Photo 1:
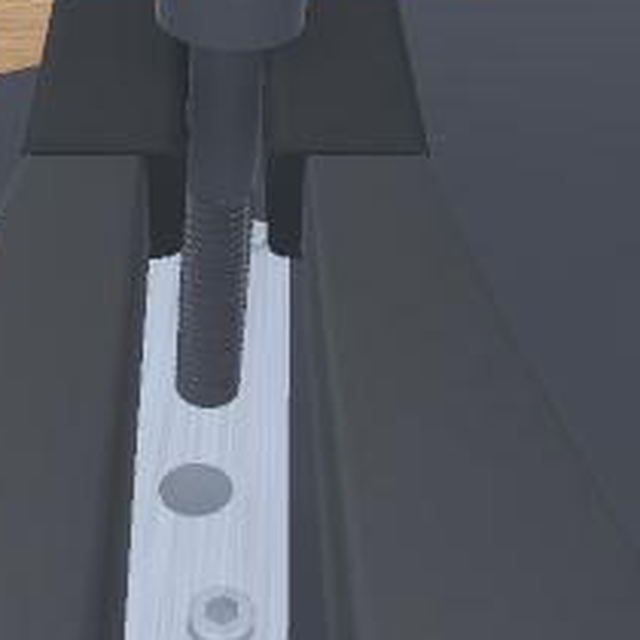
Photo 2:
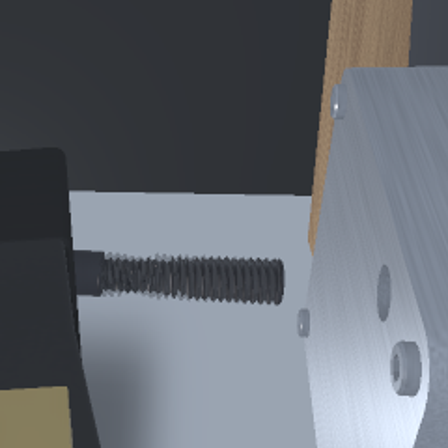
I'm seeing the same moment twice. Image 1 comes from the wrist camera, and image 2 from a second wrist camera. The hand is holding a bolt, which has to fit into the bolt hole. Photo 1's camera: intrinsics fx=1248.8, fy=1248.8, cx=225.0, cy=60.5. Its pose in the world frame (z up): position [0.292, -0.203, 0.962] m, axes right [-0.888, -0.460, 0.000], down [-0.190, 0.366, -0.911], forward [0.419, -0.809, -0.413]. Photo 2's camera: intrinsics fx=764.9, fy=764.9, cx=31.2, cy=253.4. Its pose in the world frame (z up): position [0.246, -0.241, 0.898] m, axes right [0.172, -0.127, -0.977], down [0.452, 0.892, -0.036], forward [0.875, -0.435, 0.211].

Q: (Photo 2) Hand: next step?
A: Tilt the bolt's back end 5° away from the camera, pivoting on its tip. Move the bolt 0.8 mm down in the image and 0.8 mm away from the camera. Then guide it straight in.
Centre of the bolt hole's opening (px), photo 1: (196, 489)
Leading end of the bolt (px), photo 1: (207, 387)
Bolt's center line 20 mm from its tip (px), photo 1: (218, 203)
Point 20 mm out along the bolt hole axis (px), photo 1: (193, 314)
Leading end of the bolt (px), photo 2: (280, 282)
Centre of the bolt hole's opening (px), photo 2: (383, 293)
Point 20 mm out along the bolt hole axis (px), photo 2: (214, 285)
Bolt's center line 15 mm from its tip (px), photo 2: (157, 276)
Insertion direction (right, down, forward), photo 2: [0.98, 0.04, -0.21]
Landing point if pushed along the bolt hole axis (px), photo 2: (385, 286)
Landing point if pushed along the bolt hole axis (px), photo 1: (208, 490)

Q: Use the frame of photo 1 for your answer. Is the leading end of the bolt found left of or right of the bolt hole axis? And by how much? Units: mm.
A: 1.2 mm right
